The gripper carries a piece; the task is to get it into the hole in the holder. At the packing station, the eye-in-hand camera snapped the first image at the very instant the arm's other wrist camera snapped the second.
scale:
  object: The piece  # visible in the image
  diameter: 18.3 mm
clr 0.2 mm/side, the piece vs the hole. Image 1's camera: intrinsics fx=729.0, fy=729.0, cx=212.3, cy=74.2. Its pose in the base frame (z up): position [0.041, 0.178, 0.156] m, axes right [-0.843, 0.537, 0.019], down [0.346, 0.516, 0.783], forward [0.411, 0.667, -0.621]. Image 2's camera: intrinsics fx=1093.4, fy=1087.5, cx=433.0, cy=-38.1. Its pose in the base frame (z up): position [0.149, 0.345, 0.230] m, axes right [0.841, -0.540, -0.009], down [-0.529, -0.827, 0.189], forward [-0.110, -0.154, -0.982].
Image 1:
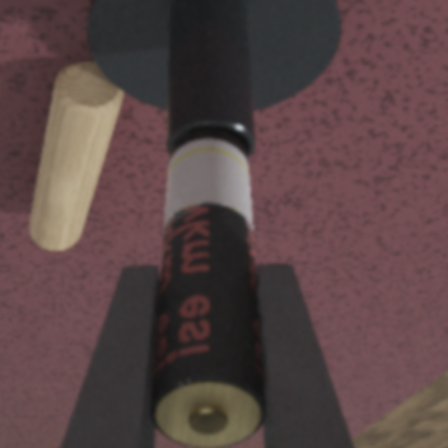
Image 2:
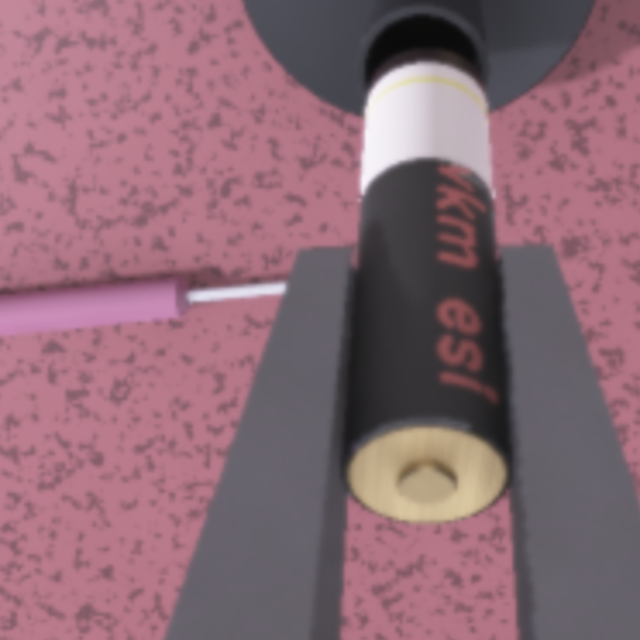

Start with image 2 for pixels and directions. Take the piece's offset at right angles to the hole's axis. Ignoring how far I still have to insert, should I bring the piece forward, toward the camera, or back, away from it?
I should bring it forward.

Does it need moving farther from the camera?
No.

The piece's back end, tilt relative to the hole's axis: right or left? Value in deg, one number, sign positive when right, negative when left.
1.9

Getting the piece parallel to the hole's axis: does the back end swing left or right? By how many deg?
left, 1.9°

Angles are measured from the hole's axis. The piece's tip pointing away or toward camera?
toward

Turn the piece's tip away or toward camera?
away
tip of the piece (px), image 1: (208, 160)
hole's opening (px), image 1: (211, 148)
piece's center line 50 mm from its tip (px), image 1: (208, 337)
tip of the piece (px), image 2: (427, 94)
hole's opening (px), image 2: (422, 70)
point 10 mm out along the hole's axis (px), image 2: (421, 89)
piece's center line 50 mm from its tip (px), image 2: (427, 359)
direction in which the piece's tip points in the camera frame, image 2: [-0.01, -0.52, 0.85]
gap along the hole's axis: 5 mm
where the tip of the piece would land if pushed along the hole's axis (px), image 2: (427, 85)
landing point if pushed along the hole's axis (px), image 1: (208, 142)

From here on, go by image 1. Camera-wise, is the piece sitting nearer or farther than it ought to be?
nearer

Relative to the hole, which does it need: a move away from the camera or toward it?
away
